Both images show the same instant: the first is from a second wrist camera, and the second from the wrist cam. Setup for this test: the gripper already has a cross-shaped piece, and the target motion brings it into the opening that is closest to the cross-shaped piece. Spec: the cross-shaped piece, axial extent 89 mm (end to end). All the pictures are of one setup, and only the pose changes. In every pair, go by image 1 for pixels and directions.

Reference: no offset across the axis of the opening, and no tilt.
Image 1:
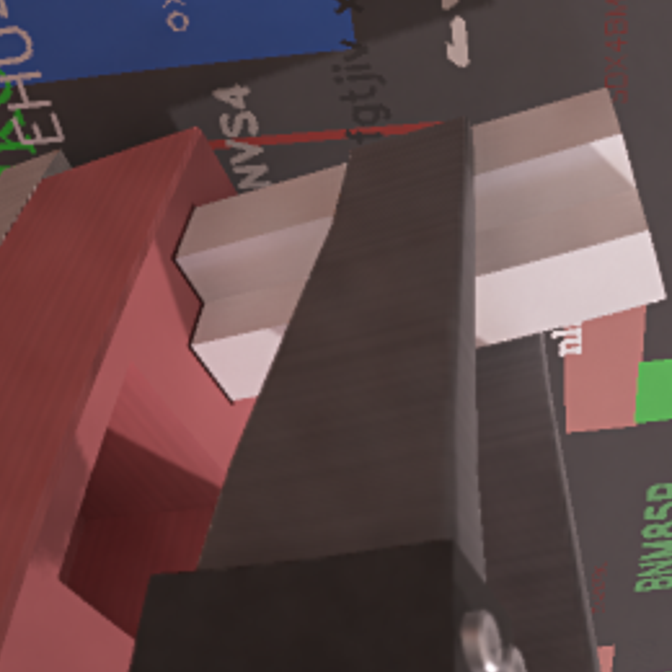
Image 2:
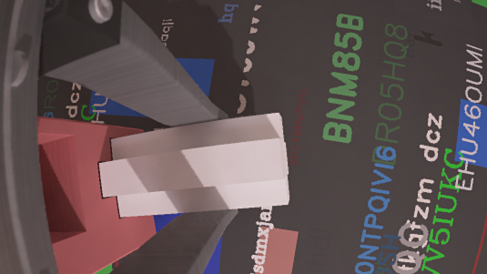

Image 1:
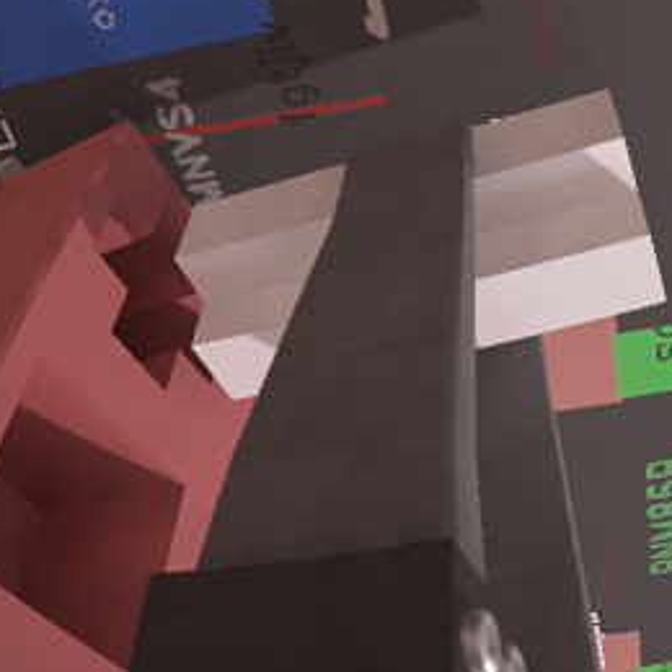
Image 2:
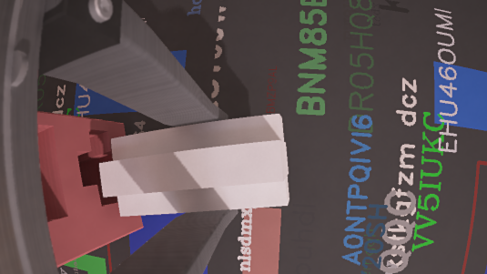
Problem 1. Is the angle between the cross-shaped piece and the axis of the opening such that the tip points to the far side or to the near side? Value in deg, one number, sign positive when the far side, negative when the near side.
-3
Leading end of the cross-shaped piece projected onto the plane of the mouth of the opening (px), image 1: (185, 317)

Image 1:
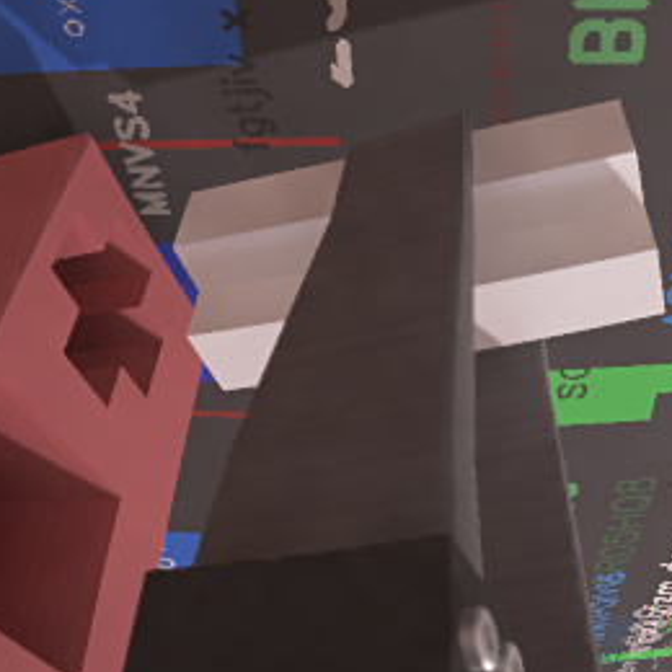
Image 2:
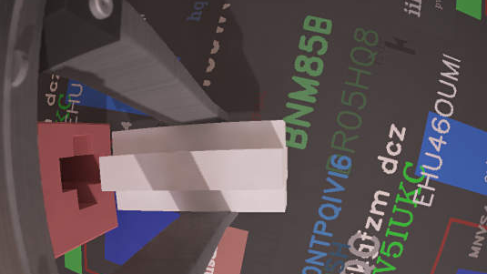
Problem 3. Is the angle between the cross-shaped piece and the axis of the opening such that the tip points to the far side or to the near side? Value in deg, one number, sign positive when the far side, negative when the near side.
0
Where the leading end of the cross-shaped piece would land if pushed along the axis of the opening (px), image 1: (111, 309)
